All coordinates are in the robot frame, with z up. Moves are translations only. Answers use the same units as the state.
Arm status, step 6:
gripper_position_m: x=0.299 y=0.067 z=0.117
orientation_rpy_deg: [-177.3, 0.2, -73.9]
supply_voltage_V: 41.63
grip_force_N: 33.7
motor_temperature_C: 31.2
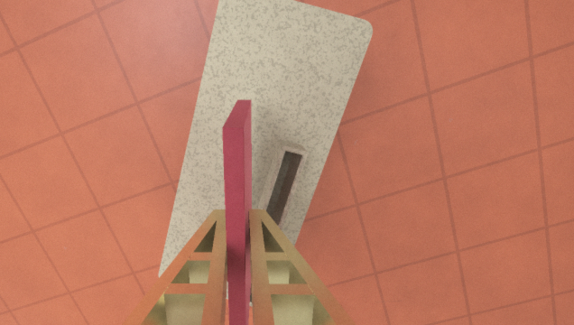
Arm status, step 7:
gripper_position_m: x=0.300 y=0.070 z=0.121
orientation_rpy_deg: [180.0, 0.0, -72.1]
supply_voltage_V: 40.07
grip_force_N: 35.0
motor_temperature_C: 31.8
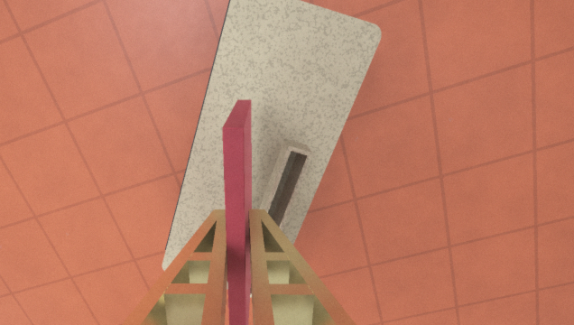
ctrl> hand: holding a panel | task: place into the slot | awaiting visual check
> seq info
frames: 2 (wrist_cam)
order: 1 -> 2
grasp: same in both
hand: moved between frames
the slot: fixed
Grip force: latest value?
35.0 N

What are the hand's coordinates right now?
x=0.300 y=0.070 z=0.121

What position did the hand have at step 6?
x=0.299 y=0.067 z=0.117

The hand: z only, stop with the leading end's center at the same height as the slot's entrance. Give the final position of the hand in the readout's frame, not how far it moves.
x=0.300 y=0.070 z=0.111
